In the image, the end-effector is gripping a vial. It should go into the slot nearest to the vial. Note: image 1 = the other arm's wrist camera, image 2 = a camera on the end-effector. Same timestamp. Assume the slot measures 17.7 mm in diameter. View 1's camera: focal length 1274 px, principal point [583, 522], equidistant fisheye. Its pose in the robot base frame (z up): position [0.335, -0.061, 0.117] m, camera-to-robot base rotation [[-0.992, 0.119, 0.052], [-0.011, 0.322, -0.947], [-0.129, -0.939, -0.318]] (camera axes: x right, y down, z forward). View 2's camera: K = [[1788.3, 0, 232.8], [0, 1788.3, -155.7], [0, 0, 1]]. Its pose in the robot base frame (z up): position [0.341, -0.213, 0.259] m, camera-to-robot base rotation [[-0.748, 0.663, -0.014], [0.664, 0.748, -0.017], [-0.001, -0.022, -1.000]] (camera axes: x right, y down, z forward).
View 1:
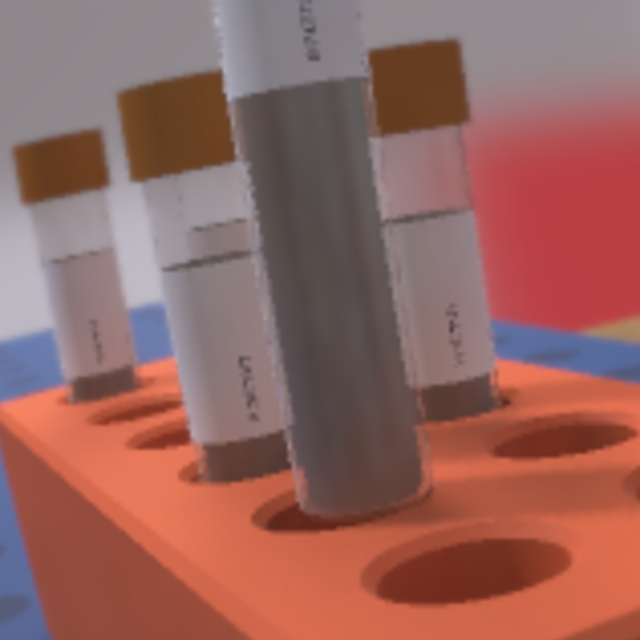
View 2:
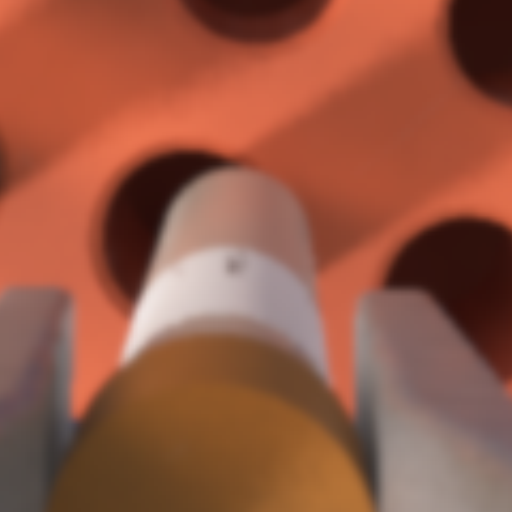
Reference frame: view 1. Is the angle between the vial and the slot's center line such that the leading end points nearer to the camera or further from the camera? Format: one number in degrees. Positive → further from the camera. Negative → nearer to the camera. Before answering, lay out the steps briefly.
If it were straight, the vial would be seen about 74° from end-on
It's seen about 75° from end-on
Its rear end leans 75 - 74 = 1° further from the camera, so its leading end points nearer to the camera
Answer: -1
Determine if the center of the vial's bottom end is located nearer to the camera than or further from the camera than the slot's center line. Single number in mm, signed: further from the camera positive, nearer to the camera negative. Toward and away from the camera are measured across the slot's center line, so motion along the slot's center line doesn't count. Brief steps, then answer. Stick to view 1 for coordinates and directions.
Leading end at [369, 502], slot at [342, 500]
Gap along the axis ≈ 0.3 mm
Pushed straight in, it lands at [369, 505]
Its miss has a component of 10.2 px nearer to the camera
Scale that way ≈ 2.59 px/mm
Offset = 10.2 / 2.59 = 3.9 mm
Answer: -3.9
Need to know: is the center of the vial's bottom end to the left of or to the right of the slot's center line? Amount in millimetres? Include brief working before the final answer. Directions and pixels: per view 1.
Leading end at [369, 502], slot at [342, 500]
Gap along the axis ≈ 0.3 mm
Pushed straight in, it lands at [369, 505]
Its miss has a component of 25.8 px to the right
Scale that way ≈ 9.36 px/mm
Offset = 25.8 / 9.36 = 2.8 mm
Answer: 2.8 mm right
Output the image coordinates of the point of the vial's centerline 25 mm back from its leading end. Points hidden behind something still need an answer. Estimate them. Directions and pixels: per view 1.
[327, 267]
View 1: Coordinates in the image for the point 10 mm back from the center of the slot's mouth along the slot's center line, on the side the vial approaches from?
[325, 411]
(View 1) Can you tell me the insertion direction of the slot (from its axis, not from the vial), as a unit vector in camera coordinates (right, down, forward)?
[0.13, 0.94, 0.32]
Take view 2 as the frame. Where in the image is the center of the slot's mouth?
[189, 239]
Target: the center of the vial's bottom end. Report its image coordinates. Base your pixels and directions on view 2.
[237, 239]
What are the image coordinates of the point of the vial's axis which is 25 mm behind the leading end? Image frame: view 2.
[232, 293]
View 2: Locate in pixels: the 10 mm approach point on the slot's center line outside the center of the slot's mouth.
[186, 260]
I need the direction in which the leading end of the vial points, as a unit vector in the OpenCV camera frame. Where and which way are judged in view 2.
[0.02, 0.04, 1.00]
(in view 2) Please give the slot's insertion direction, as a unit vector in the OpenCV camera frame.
[0.00, 0.02, 1.00]
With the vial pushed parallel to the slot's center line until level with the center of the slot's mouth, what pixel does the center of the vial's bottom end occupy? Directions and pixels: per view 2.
[237, 239]
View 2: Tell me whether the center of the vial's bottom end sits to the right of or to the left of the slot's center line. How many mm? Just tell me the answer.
4.8 mm right
